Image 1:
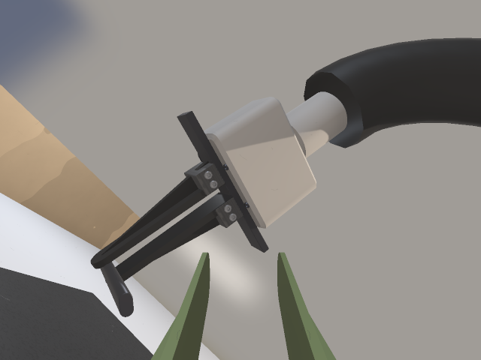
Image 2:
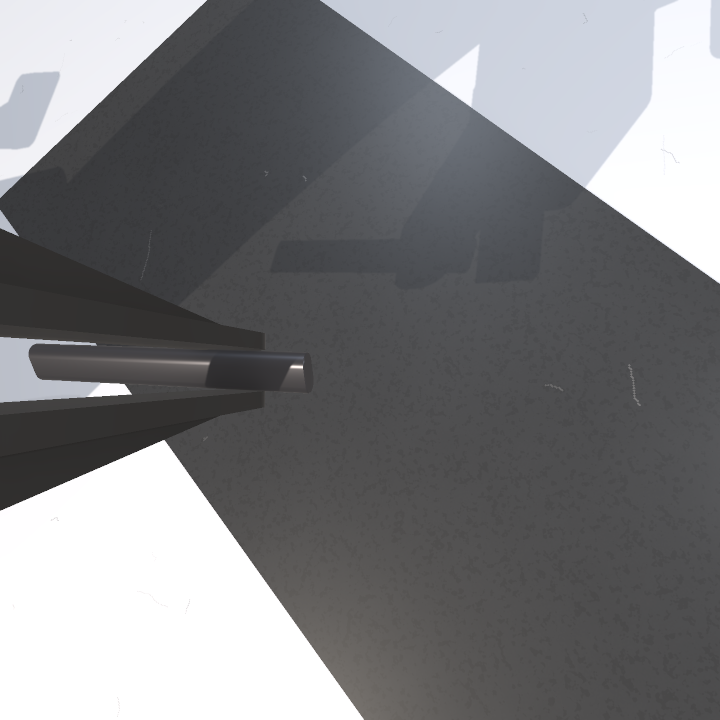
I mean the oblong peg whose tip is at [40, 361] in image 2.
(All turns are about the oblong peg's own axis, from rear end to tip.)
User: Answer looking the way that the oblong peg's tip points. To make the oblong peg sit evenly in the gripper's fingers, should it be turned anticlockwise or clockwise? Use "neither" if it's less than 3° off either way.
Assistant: Clockwise
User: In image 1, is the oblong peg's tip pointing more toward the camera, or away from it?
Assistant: Toward
